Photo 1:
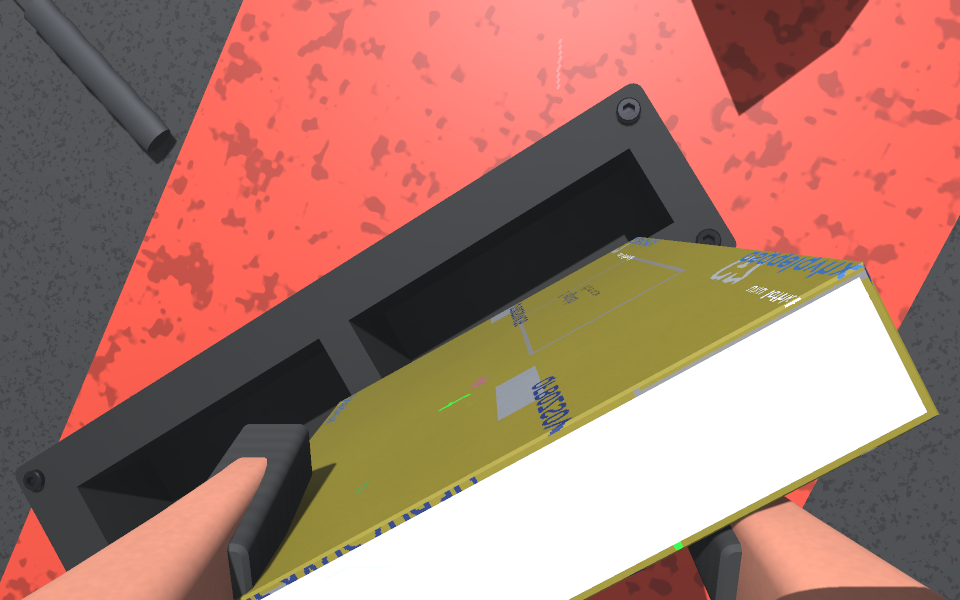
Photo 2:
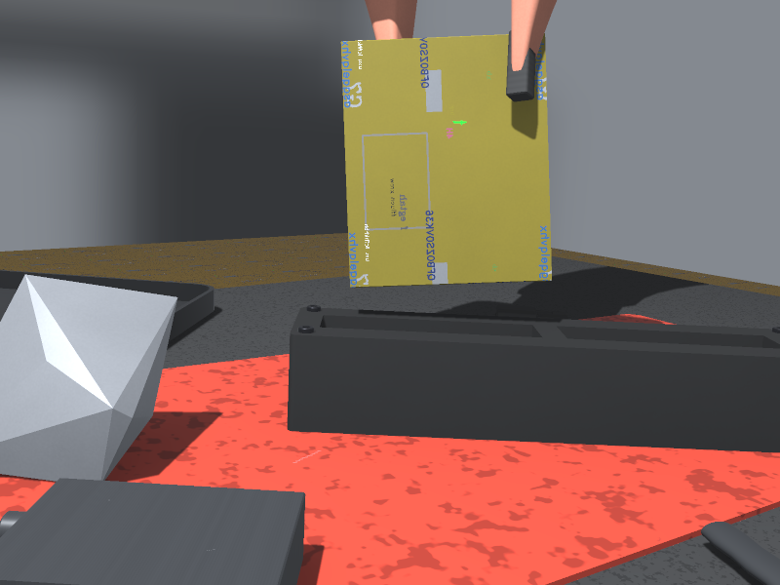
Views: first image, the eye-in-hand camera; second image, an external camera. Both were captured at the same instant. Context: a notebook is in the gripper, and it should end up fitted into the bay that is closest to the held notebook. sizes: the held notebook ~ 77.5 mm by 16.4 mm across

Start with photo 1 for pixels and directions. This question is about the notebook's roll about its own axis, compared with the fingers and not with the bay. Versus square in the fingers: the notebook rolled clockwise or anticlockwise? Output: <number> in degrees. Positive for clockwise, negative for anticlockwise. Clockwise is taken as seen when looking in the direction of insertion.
-29.2
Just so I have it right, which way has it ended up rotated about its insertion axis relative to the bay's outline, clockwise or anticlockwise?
Clockwise
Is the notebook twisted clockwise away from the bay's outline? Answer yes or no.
Yes
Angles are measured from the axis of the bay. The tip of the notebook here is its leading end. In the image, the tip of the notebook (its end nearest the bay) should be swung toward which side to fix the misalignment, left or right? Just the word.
right
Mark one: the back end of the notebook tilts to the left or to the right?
right
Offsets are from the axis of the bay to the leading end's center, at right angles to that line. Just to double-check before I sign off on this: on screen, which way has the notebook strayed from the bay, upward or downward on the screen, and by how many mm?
Downward, 18.0 mm
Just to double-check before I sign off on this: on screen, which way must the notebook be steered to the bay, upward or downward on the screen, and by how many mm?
Upward, 18.0 mm
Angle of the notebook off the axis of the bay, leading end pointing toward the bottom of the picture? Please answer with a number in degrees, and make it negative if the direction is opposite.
-4.6
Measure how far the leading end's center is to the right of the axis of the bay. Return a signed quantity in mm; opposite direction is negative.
1.4
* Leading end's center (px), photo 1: (504, 351)
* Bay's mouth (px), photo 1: (505, 273)
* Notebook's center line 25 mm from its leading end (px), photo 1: (507, 375)
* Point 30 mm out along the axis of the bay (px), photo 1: (488, 272)
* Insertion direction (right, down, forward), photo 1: [0.15, -0.03, 0.99]
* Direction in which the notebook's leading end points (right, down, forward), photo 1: [0.01, -0.11, 0.99]
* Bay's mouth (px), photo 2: (429, 326)
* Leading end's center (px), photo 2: (449, 283)
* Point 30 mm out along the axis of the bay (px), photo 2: (434, 247)
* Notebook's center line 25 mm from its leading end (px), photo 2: (447, 220)
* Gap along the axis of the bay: 13.8 mm
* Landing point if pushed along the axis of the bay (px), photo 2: (447, 317)
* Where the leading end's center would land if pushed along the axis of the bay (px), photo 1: (510, 345)
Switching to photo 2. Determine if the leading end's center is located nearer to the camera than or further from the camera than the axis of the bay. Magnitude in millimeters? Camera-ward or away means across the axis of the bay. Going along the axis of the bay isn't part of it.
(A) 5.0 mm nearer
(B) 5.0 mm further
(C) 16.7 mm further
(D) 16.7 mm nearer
C
